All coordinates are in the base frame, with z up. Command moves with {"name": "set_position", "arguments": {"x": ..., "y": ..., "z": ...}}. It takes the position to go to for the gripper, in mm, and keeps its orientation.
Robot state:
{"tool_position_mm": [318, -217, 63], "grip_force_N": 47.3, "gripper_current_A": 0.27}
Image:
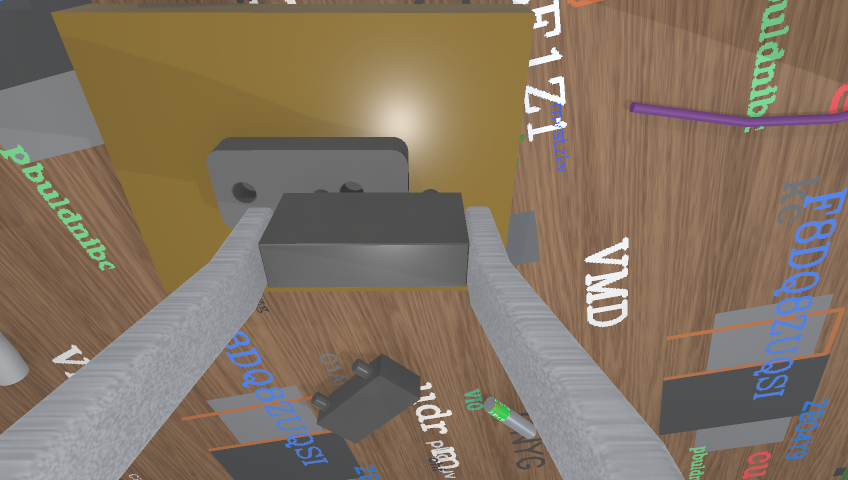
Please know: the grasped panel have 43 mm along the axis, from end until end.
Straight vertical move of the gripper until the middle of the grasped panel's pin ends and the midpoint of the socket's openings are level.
{"name": "set_position", "arguments": {"x": 318, "y": -217, "z": 60}}
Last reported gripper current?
0.27 A
